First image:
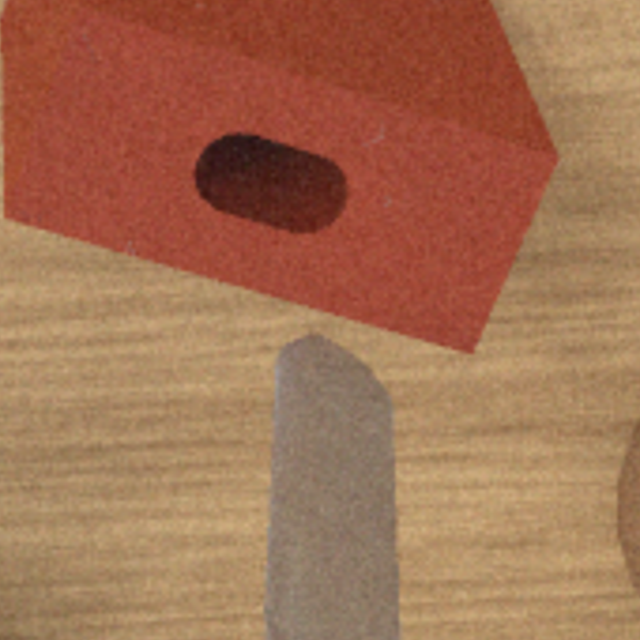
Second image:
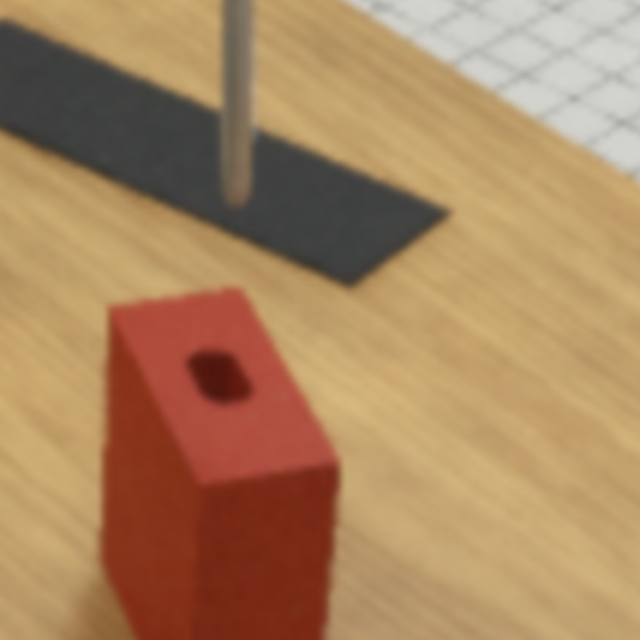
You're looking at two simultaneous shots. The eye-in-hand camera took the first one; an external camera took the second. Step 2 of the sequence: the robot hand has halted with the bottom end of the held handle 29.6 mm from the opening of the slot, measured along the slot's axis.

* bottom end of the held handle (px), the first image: (334, 359)
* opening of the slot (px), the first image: (271, 184)
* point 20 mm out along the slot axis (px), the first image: (295, 293)
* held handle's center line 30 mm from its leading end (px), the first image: (333, 565)
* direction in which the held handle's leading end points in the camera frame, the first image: [0.00, -0.48, 0.88]
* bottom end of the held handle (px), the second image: (235, 196)
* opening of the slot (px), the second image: (219, 376)
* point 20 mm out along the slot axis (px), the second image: (227, 251)
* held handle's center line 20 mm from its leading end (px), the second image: (237, 50)
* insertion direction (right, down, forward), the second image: [0.00, 0.77, 0.64]
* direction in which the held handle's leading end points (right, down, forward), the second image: [0.04, 0.83, 0.55]
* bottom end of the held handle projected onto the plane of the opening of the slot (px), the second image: (224, 385)
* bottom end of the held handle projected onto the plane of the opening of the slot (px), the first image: (295, 191)
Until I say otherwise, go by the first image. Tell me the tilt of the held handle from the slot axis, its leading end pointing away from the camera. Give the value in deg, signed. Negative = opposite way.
3
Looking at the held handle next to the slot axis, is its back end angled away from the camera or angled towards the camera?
towards
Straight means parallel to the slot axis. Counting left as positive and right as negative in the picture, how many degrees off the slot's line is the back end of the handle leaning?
6°
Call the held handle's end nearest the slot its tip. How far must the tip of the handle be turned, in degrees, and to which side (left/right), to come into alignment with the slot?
6 degrees, left
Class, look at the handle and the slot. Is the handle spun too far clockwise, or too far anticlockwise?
clockwise
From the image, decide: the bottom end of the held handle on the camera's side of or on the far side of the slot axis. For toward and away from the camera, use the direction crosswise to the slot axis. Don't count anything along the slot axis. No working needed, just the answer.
far side
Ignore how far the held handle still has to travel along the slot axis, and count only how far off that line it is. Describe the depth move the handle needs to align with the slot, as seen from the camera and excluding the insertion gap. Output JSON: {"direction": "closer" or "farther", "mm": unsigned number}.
{"direction": "closer", "mm": 1.1}
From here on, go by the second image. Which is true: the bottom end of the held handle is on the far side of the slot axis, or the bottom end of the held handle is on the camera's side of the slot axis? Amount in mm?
camera's side, 1.9 mm
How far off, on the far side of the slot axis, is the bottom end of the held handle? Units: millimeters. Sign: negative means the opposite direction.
-1.9
